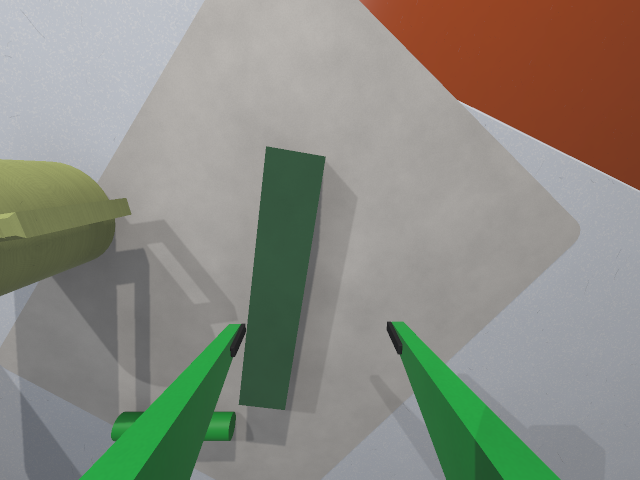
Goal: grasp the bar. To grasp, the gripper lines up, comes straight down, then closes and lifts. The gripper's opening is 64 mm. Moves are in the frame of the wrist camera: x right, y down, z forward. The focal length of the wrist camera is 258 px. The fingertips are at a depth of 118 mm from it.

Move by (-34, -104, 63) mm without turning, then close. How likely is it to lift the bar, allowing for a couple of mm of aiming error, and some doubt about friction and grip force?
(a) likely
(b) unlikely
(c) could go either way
b
